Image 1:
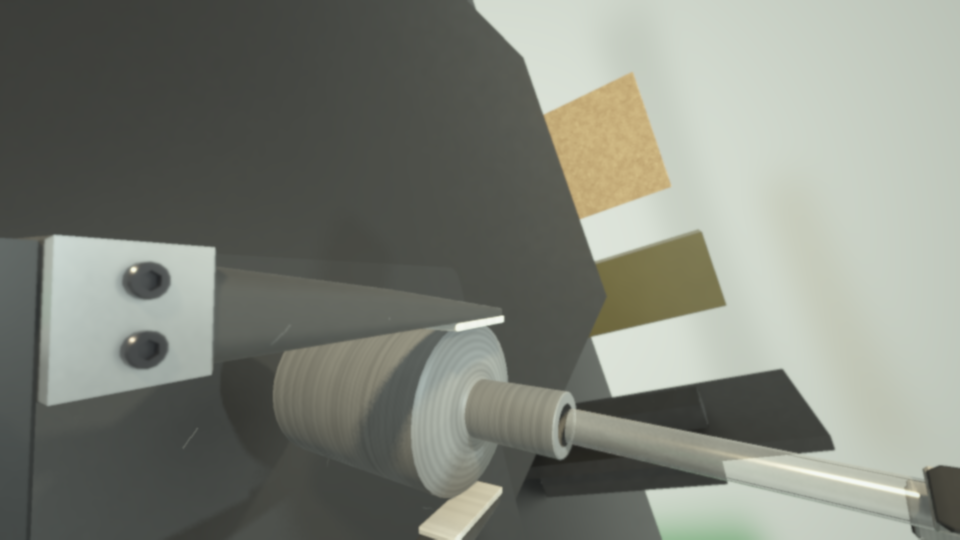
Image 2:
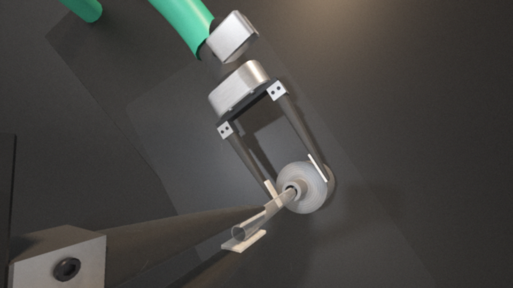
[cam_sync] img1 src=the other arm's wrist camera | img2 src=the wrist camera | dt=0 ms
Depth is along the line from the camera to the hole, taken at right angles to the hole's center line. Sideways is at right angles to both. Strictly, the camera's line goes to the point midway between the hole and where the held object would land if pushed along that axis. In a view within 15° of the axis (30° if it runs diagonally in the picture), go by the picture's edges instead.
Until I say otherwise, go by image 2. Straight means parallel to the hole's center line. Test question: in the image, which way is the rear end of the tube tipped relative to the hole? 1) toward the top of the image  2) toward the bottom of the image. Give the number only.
2
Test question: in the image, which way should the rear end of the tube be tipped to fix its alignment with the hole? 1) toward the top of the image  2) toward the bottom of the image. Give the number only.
1
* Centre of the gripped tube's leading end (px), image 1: x=569, y=425
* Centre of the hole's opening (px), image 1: x=565, y=425
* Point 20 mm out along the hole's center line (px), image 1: x=633, y=438
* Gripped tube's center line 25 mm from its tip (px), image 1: x=656, y=444
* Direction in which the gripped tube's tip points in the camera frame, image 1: [-0.88, -0.04, 0.47]
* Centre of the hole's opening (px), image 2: x=291, y=191
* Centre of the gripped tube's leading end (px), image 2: x=291, y=192
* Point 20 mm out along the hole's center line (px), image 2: x=284, y=194
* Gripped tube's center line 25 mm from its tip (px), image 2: x=283, y=199
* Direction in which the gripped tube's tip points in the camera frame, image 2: [0.43, -0.03, 0.90]
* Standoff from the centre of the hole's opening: 0.9 mm
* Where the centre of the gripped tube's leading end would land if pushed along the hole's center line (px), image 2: x=291, y=192
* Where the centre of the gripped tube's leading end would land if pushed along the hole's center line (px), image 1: x=567, y=425
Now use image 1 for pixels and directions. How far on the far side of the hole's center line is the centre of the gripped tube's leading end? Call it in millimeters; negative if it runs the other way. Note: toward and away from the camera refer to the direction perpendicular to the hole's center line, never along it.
1.2
